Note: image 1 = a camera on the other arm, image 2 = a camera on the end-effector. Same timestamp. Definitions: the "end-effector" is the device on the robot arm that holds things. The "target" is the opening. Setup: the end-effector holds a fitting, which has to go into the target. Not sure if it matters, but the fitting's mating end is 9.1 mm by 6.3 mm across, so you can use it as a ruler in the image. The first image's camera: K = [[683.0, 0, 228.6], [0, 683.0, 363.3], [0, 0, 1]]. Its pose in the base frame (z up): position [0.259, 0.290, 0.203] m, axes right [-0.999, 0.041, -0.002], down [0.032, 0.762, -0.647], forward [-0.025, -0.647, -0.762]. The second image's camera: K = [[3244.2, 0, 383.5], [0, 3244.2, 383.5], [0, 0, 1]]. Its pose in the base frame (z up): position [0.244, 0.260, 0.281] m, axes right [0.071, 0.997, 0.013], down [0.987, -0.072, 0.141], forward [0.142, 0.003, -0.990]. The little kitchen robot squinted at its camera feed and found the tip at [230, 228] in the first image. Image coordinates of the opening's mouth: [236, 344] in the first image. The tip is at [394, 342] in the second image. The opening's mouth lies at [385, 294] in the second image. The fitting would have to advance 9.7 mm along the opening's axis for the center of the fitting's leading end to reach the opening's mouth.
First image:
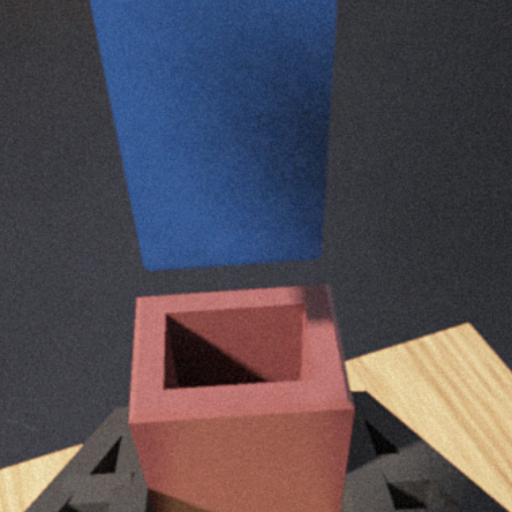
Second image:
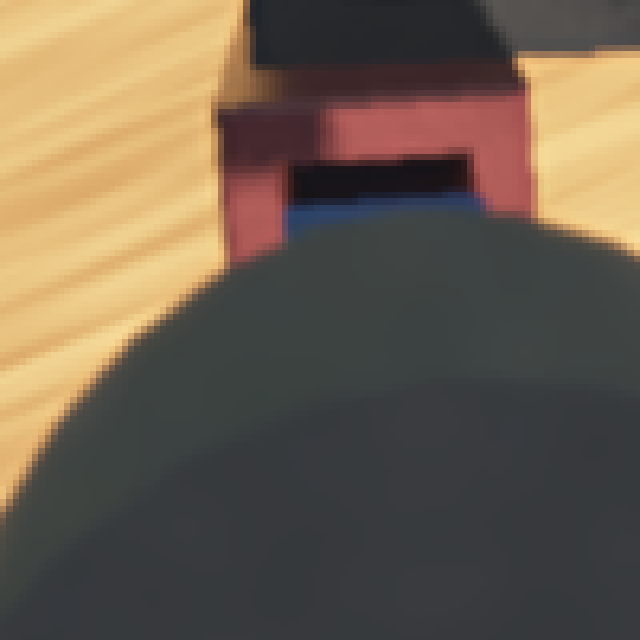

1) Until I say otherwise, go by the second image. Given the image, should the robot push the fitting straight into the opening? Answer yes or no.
Yes. It's lined up and straight, so slide it straight in.
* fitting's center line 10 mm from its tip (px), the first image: [217, 46]
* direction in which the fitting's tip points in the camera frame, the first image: [0.06, 0.64, 0.76]
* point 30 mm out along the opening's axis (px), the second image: [407, 493]
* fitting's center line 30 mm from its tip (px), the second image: [423, 585]
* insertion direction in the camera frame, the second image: [-0.02, -0.19, 0.98]
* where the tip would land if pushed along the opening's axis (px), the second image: [388, 291]
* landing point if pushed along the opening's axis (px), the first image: [238, 345]
